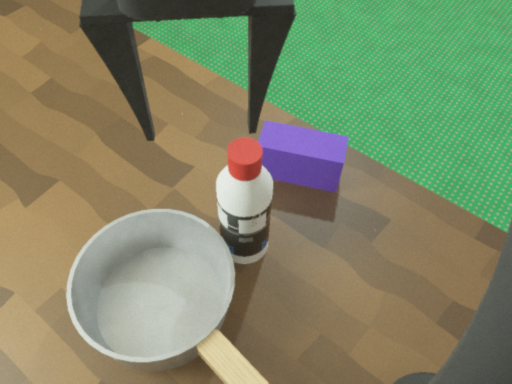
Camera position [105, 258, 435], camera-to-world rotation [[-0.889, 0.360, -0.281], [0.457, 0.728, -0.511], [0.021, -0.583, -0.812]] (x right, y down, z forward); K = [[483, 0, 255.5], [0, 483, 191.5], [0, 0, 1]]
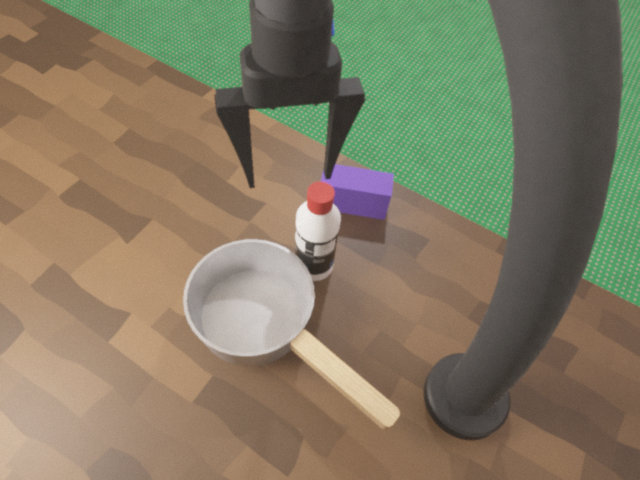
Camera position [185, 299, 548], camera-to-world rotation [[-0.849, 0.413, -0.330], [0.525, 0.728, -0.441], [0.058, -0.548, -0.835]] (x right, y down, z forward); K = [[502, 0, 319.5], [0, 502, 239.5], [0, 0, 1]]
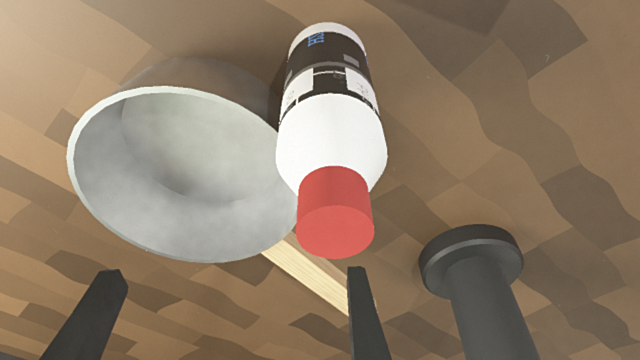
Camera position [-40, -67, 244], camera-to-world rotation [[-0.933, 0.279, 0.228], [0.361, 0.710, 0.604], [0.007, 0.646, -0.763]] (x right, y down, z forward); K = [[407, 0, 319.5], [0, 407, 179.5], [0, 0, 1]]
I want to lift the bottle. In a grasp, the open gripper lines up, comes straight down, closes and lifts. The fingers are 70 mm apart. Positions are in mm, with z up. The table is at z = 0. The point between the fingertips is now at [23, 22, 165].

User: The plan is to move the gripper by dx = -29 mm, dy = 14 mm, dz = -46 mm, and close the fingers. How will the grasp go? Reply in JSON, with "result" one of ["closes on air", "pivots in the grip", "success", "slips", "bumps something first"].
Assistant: {"result": "success"}

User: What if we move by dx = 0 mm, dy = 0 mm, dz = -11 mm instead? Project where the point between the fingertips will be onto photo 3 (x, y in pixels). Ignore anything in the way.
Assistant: [240, 250]

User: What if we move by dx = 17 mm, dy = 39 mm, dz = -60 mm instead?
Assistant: [261, 228]
